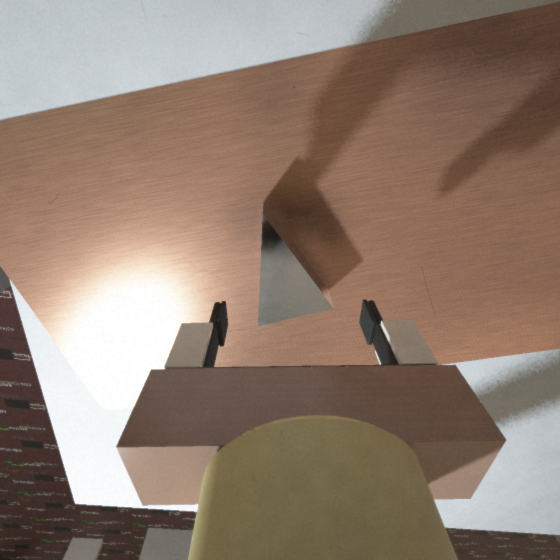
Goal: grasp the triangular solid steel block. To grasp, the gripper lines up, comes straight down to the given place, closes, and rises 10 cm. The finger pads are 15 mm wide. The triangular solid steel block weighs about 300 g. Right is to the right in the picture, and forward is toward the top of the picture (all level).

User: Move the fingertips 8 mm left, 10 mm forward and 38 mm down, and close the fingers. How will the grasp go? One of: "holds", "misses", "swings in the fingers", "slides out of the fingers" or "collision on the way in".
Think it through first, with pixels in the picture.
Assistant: Open fingertips: (220, 262) and (334, 261)
Their height above the table: 9 mm
Way in: clear.
The fingers overlap it by 12 mm from their tips.
Width at the pads: 31 mm
Once gripped, the pads press on it about 20° from head-on.
Weight: about 300 g
Center of mass: (285, 278), 10 mm horizontally from the middle of where it's gripped
The pads can hold that.
Answer: holds

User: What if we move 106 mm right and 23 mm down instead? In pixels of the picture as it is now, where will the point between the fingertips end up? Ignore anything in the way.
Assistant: (470, 286)

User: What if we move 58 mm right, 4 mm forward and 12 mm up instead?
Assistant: (414, 317)

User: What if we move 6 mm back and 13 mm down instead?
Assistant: (292, 306)
